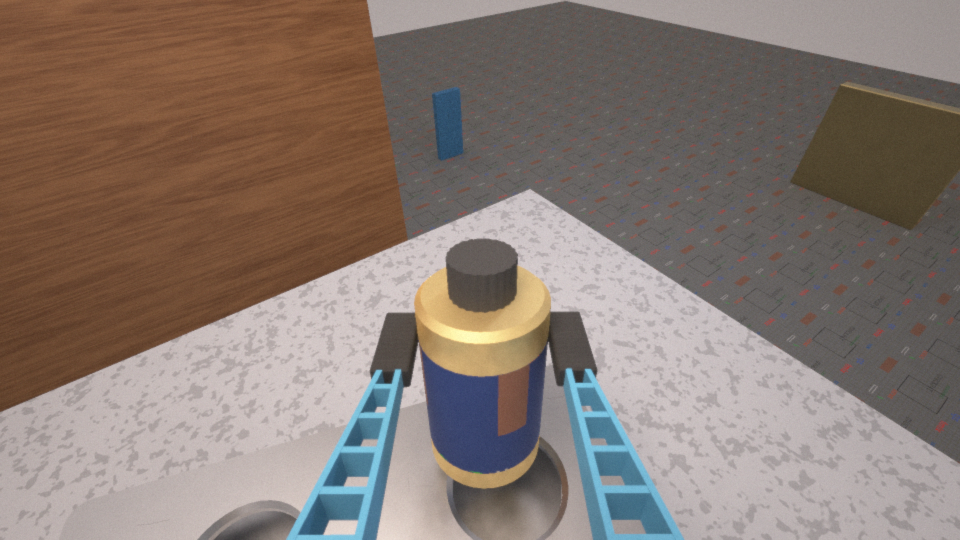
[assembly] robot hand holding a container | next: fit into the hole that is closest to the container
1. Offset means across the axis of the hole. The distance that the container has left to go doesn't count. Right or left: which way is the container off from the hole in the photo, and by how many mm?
Left, 8.1 mm
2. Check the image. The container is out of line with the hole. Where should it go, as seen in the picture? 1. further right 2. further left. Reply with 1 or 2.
1
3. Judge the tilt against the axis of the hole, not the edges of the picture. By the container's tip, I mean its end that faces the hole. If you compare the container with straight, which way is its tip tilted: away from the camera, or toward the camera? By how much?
Toward the camera, 9 degrees
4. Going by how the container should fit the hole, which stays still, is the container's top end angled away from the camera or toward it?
The top end is angled 9 degrees away from the camera.
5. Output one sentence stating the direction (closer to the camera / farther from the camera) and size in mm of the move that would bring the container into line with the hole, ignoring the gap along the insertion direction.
Move it 11.1 mm closer to the camera.
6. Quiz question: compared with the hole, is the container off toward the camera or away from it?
Away from it
